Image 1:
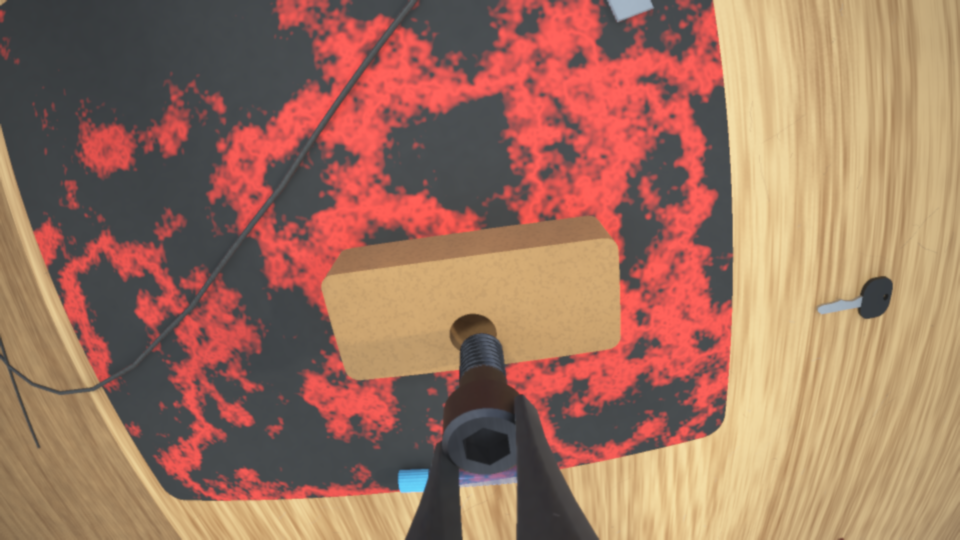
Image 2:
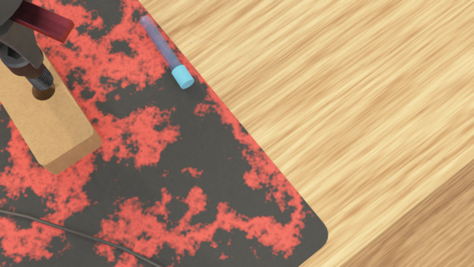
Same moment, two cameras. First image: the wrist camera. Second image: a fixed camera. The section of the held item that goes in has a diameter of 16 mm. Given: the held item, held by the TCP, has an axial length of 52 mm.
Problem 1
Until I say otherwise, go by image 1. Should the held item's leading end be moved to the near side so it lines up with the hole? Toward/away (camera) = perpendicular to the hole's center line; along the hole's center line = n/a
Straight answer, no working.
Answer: yes

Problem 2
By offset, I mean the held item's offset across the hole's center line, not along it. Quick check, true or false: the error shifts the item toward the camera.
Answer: False
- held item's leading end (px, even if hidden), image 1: (481, 351)
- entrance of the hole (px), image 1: (473, 334)
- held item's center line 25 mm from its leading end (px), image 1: (483, 391)
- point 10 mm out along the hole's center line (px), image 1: (473, 348)
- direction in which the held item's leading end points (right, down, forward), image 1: [-0.01, -0.37, 0.93]
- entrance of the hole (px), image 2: (43, 89)
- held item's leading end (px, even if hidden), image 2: (43, 81)
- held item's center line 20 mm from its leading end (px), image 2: (33, 69)
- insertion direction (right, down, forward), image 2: [0.02, 0.31, 0.95]
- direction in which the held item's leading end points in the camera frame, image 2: [0.04, 0.32, 0.95]
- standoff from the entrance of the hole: 7 mm
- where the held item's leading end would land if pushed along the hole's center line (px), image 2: (46, 84)
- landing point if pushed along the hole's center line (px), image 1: (480, 341)

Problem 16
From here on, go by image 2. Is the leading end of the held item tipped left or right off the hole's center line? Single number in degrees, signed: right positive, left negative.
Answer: 1
